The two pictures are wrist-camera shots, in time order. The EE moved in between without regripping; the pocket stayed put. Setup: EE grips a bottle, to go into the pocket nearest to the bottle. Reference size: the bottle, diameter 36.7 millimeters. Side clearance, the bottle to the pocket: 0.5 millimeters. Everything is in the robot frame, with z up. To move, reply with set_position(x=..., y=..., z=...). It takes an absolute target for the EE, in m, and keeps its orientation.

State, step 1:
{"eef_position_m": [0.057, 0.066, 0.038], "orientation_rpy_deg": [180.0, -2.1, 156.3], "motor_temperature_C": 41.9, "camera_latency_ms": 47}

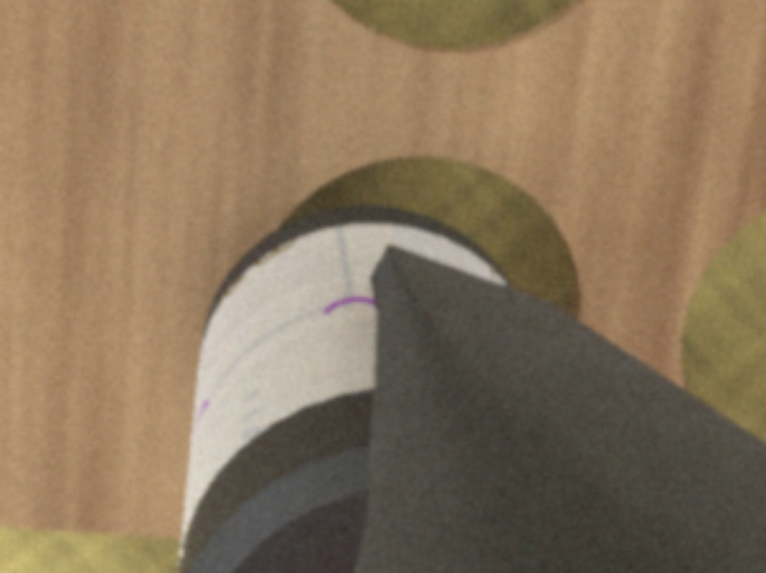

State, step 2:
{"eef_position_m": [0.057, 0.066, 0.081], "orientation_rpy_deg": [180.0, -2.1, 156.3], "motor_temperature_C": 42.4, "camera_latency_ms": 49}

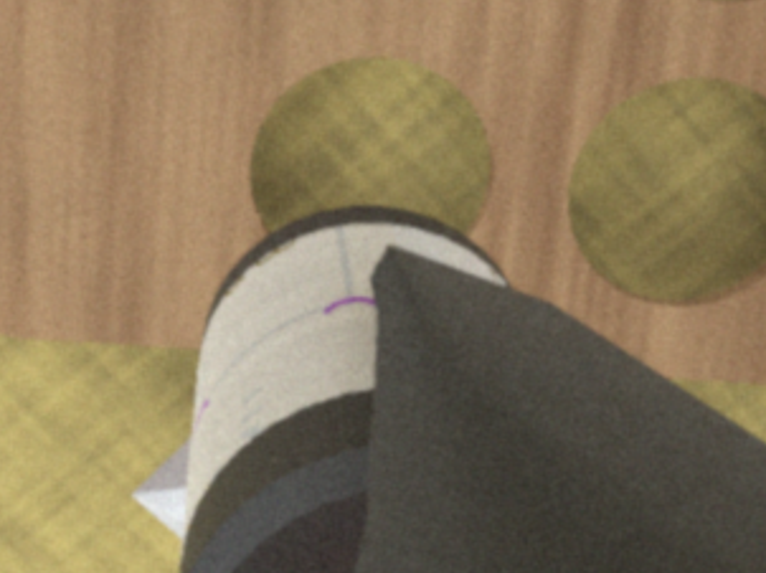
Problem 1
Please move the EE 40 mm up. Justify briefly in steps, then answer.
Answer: Now at [0.057, 0.066, 0.081]
Move by [0.000, 0.000, 0.040]
x: 0.057 + 0.000 = 0.057
y: 0.066 + 0.000 = 0.066
z: 0.081 + 0.040 = 0.121
Answer: set_position(x=0.057, y=0.066, z=0.121)
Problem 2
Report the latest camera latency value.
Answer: 49 ms
